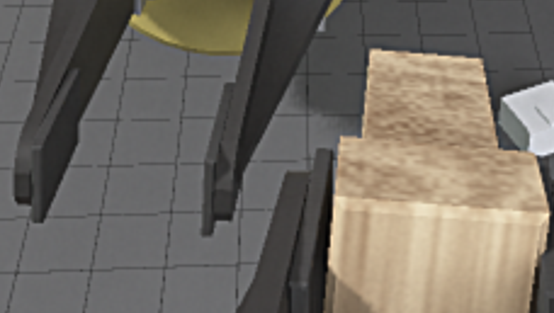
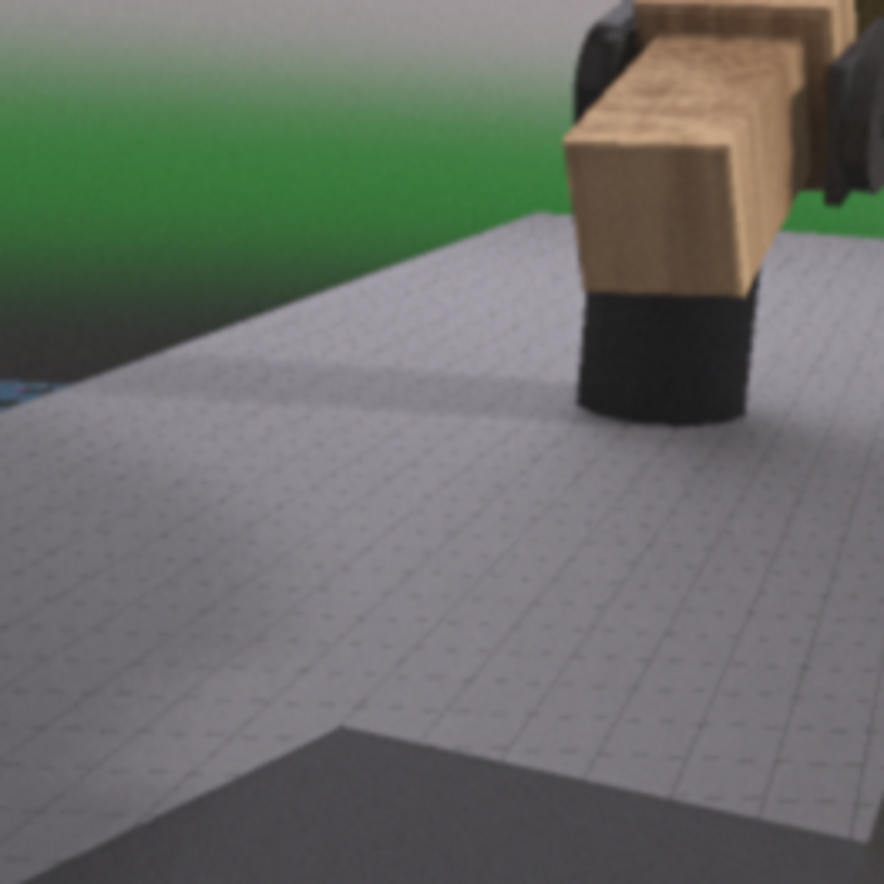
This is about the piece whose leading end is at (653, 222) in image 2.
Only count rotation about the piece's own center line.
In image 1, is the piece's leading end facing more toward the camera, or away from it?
away
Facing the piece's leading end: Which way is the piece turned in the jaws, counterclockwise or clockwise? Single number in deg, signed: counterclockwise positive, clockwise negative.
4
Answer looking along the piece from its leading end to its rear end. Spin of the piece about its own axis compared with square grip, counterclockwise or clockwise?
counterclockwise
